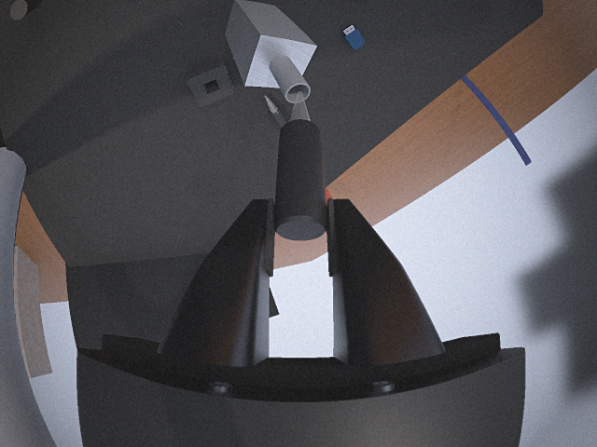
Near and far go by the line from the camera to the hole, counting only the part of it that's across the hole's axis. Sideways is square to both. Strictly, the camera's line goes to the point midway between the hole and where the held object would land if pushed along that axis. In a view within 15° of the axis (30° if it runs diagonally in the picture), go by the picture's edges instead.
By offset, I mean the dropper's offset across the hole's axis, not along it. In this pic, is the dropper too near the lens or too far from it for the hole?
Too near
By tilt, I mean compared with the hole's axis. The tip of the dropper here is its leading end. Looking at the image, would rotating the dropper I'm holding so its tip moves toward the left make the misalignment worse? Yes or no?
No
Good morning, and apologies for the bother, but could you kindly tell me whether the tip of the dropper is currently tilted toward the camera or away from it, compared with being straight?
Away
